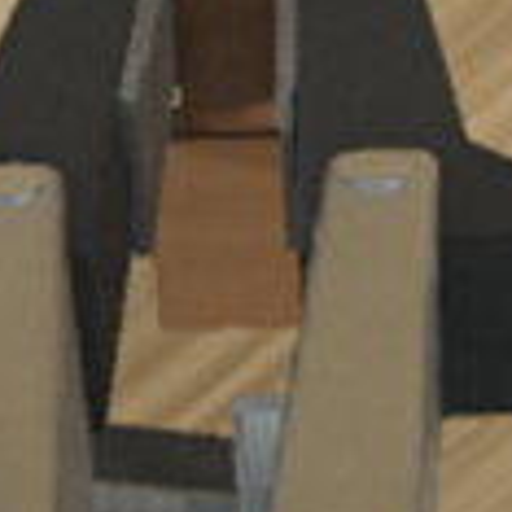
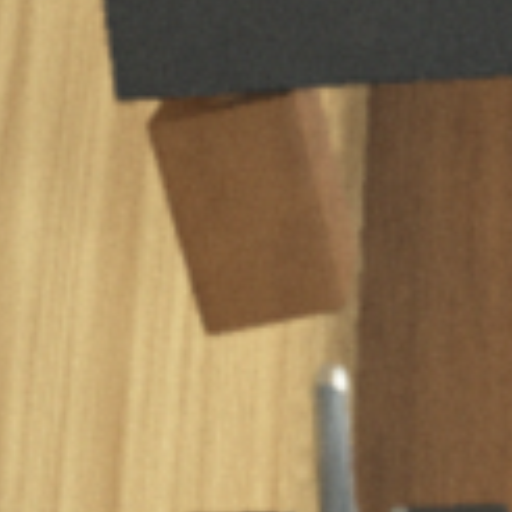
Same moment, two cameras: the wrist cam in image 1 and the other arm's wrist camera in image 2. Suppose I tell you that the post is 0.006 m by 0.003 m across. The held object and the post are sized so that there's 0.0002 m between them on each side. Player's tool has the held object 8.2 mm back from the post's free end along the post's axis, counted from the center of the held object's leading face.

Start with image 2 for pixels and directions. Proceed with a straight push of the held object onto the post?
Not yet. Tilt the held object's rear end 10° right, pivoting on its leading end. Shift the held object 3.1 mm right and 1.0 mm to the far side. Then guide it straight on.
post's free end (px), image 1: (261, 395)
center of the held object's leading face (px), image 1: (242, 305)
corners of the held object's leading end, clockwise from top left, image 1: (167, 283), (321, 280), (321, 328), (157, 331)
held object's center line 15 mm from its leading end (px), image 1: (234, 152)
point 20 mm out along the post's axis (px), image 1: (247, 211)
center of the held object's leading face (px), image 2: (283, 291)
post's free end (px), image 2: (326, 373)
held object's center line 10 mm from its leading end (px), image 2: (254, 179)
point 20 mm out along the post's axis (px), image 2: (311, 149)
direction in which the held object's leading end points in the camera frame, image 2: [0.19, 0.87, 0.46]
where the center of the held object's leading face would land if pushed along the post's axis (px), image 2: (290, 381)
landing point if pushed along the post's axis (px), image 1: (247, 378)
